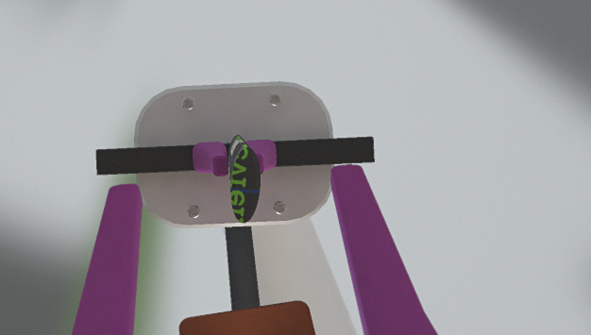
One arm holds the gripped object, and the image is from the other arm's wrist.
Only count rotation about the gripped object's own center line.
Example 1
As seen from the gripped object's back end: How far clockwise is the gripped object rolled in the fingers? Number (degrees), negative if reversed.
-6
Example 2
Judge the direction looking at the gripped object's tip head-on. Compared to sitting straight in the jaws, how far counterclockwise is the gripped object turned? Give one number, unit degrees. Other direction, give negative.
-6
